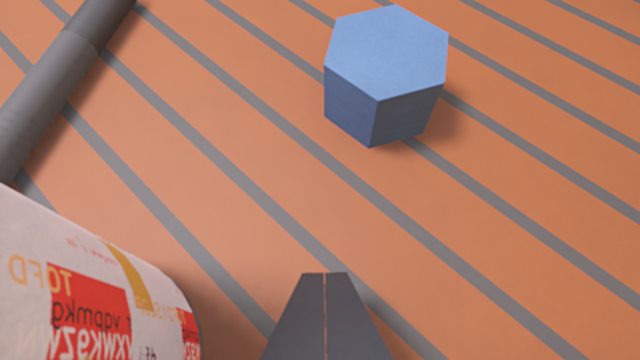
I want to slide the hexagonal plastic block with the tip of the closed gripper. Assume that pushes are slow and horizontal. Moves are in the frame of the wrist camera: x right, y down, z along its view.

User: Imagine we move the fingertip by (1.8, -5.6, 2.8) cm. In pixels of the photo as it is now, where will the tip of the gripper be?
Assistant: (374, 101)

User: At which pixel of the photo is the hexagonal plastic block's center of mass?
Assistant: (381, 78)

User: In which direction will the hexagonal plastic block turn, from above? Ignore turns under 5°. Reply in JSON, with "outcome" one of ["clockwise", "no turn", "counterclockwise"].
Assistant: {"outcome": "no turn"}
